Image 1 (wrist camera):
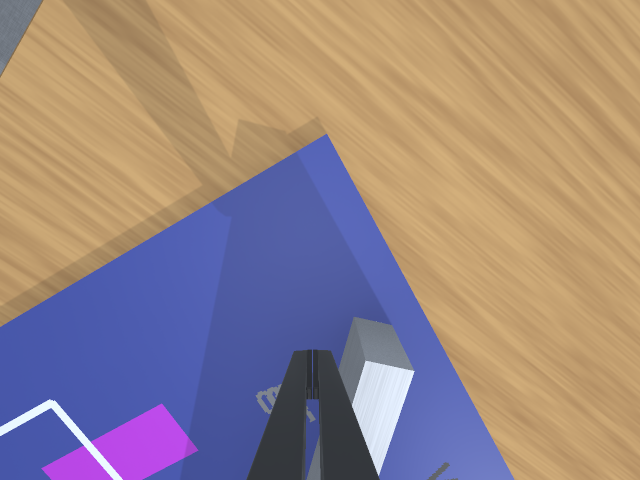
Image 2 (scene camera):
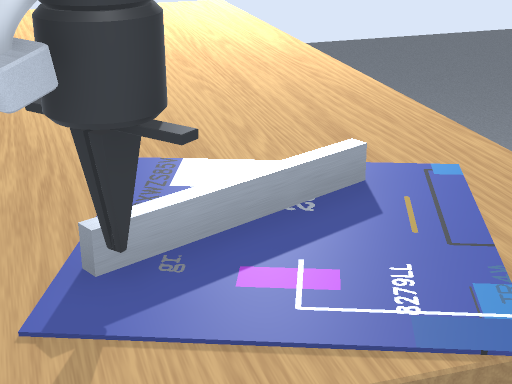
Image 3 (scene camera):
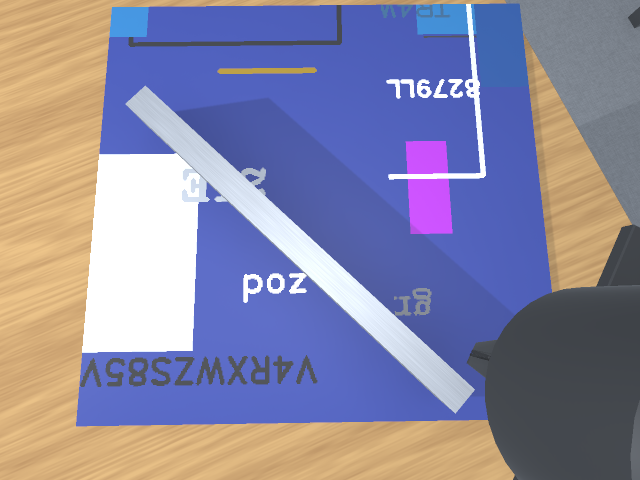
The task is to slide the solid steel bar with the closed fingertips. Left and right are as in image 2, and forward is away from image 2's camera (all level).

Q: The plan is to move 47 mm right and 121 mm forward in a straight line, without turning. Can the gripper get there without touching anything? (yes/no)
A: no
